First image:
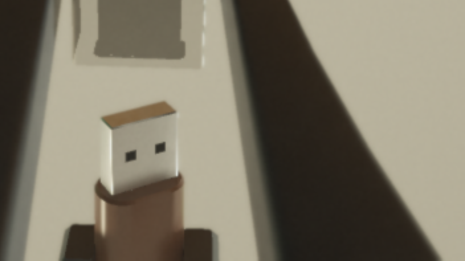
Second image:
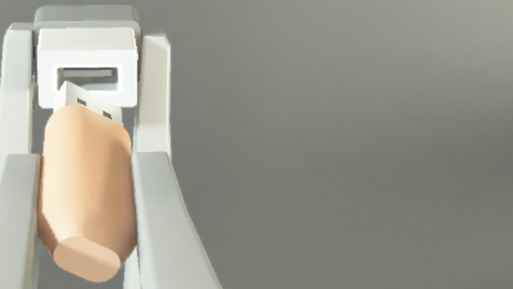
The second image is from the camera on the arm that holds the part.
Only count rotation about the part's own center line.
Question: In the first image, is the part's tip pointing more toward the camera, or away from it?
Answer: Toward
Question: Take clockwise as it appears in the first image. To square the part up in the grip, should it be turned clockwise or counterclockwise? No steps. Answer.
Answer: Clockwise
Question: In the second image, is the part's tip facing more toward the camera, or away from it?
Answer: Away
